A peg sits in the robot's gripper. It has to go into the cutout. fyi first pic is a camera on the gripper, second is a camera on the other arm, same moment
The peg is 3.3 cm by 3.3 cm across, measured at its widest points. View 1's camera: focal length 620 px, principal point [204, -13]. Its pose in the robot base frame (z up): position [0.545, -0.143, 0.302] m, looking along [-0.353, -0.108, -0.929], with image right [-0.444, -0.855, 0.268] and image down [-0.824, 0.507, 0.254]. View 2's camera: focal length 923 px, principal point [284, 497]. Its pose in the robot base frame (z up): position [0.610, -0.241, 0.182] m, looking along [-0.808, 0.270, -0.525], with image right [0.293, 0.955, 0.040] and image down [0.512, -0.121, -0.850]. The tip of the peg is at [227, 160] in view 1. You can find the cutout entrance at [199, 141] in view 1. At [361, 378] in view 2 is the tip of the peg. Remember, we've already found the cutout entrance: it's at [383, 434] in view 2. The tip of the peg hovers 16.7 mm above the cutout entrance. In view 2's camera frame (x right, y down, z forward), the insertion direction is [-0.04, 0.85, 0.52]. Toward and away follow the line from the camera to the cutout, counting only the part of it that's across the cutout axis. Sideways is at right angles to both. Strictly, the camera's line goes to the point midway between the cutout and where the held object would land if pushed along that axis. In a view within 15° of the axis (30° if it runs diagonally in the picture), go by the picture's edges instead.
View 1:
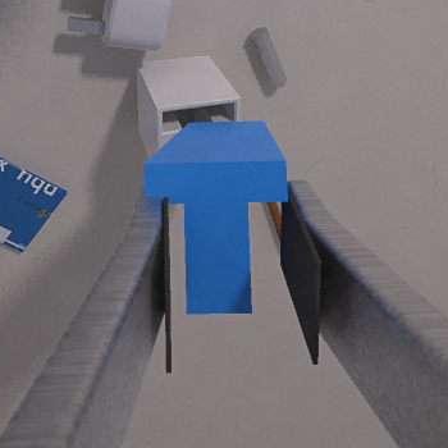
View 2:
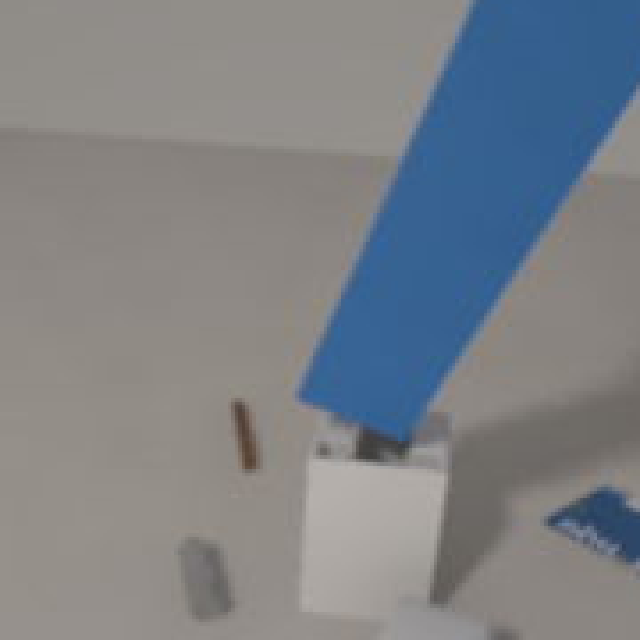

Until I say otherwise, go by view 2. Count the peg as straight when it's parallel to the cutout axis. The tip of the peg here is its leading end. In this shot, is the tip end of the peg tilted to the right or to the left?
It's tilted to the left.
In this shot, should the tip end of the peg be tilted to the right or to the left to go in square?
It should be tilted to the right.
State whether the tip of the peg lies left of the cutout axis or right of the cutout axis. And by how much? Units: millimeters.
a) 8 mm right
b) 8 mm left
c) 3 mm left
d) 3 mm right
b
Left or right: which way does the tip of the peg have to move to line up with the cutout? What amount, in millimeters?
Right, 8 mm
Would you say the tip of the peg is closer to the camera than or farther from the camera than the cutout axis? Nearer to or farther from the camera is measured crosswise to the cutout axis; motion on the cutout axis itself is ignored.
Farther
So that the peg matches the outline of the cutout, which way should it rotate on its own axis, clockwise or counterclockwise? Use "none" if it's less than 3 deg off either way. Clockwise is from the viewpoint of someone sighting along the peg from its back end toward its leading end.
none
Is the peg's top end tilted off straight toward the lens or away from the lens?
Toward the lens, 26 degrees.
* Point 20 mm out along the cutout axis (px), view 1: [211, 164]
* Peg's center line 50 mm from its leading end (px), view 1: [224, 178]
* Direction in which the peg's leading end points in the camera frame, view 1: [0.05, 0.14, 0.99]
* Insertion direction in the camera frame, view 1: [-0.27, -0.25, 0.93]
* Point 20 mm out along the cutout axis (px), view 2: [390, 372]
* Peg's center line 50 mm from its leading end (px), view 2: [428, 256]
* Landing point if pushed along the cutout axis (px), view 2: [357, 429]
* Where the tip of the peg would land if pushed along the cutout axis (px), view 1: [216, 141]
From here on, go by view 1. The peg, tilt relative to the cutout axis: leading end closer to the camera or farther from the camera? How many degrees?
Farther, 29 deg
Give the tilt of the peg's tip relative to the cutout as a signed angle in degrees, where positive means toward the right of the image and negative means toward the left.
+5°
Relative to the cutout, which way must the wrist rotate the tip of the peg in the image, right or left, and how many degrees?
Left, 5 degrees
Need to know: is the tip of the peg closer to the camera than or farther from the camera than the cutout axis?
Farther
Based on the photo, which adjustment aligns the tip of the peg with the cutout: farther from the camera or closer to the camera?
Closer
